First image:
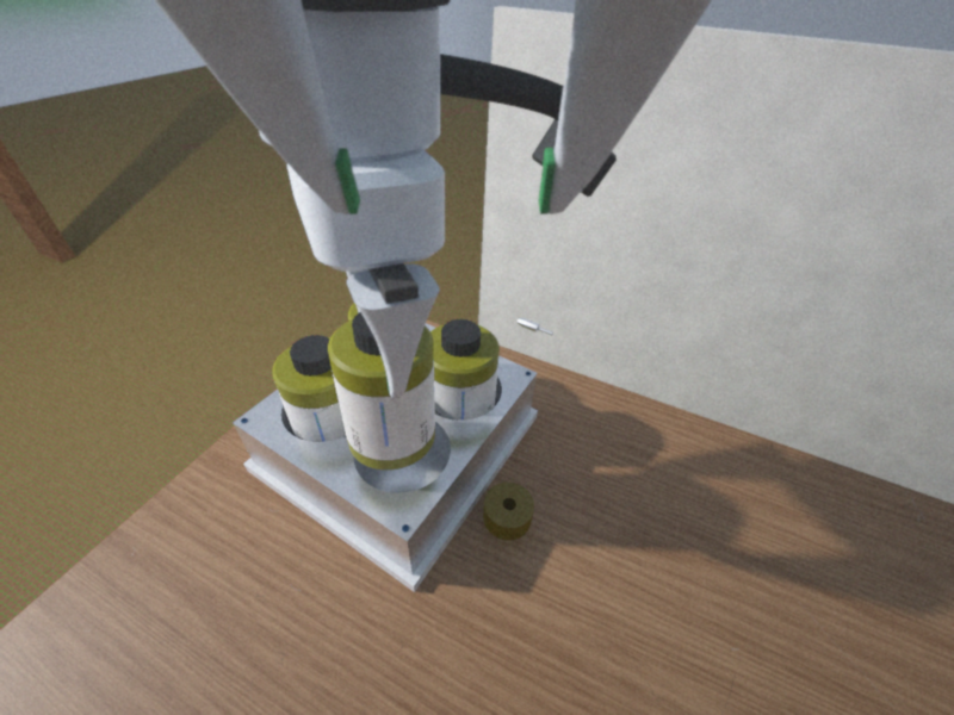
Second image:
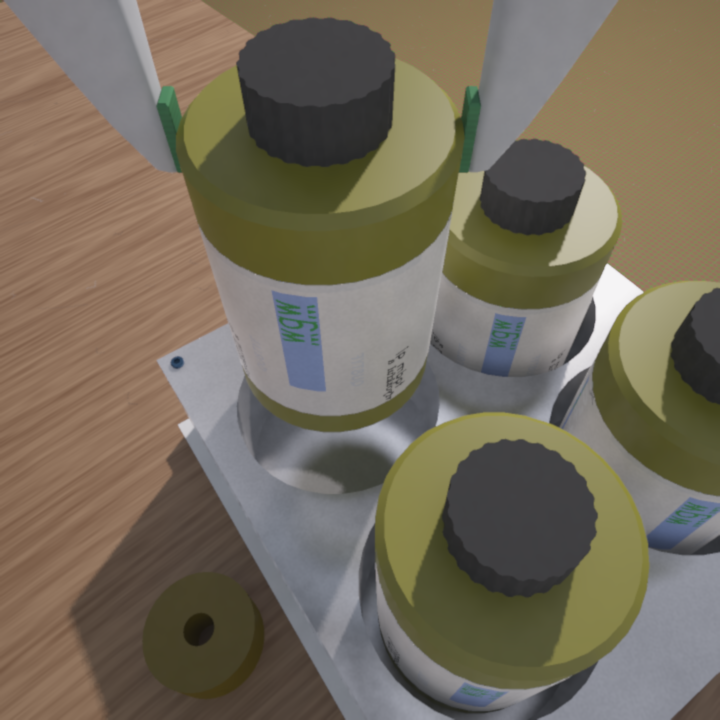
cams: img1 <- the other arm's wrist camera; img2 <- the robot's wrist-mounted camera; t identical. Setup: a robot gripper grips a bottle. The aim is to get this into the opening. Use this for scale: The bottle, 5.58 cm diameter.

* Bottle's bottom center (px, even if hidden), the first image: (392, 436)
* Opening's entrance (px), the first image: (402, 449)
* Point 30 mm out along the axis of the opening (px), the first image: (399, 421)
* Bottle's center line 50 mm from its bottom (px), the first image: (386, 380)
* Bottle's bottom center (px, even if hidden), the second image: (334, 353)
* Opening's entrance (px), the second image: (337, 397)
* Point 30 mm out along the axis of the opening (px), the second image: (331, 343)
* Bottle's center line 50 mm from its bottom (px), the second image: (327, 235)
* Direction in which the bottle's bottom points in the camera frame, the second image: [0.00, 0.55, 0.84]
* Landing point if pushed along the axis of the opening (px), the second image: (338, 383)
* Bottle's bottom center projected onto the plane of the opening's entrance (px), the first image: (394, 452)
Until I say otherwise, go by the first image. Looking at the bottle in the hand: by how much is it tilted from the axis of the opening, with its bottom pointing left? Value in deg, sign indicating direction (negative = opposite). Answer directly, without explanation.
+1.1
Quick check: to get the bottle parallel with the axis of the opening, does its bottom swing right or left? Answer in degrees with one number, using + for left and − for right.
-1.1
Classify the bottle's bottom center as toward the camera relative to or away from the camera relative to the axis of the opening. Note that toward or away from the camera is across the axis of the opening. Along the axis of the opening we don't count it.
Toward
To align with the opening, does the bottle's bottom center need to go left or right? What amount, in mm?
Right, 5.4 mm
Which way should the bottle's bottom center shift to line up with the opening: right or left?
Right
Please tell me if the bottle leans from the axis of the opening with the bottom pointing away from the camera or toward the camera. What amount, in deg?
Toward, 2.1°
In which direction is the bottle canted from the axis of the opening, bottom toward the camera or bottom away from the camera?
Toward
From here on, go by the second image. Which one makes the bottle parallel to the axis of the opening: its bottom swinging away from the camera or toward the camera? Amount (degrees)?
Toward, 1.7°
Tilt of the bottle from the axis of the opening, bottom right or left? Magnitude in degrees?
Left, 1.7°
